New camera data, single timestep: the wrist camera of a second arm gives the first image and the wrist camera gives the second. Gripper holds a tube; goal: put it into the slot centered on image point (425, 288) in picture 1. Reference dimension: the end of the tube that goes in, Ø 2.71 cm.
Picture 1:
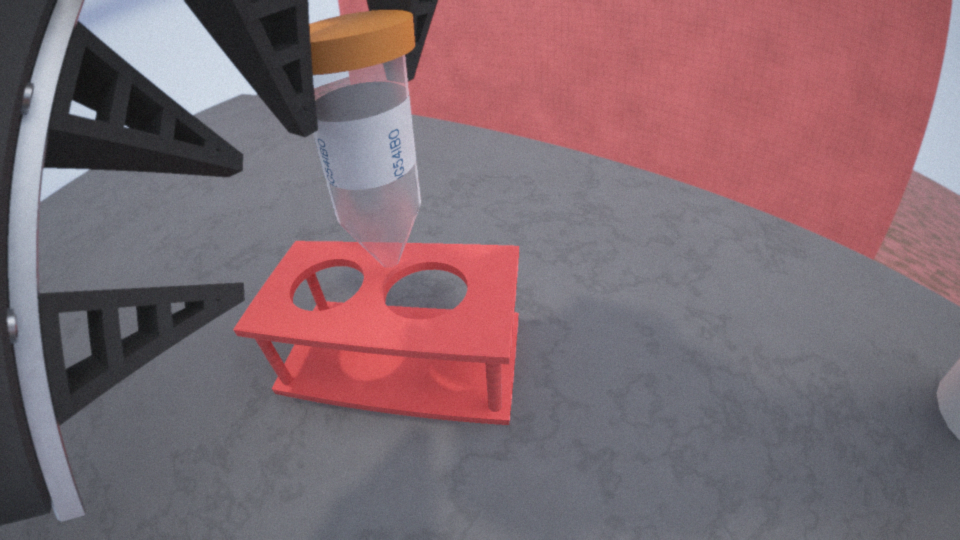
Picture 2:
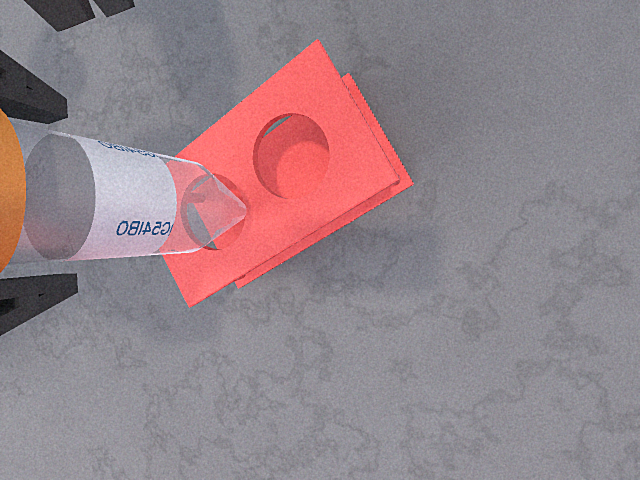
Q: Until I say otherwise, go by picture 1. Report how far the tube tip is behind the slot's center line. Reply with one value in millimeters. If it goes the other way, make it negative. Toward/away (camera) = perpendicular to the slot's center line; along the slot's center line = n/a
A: 11.9
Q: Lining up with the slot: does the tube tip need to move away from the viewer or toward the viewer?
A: toward
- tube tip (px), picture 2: (238, 210)
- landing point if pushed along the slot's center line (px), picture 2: (247, 210)
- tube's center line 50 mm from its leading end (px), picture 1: (363, 132)
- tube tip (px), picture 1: (390, 260)
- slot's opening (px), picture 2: (211, 212)
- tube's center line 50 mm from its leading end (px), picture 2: (101, 200)
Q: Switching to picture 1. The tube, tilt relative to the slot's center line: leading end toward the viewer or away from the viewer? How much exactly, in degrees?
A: away, 8 deg
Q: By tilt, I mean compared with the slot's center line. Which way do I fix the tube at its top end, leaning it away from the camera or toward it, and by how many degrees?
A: Away from the camera, 8°
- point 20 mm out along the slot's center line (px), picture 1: (416, 240)
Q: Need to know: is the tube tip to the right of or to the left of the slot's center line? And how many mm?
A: left, 9.8 mm
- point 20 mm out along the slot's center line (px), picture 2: (174, 213)
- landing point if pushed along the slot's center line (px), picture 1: (393, 273)
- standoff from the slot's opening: 5.7 mm
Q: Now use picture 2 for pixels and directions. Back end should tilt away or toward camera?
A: toward
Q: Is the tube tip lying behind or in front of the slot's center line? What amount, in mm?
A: in front, 15.4 mm
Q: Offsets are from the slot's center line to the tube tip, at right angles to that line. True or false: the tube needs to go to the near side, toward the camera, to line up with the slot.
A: False
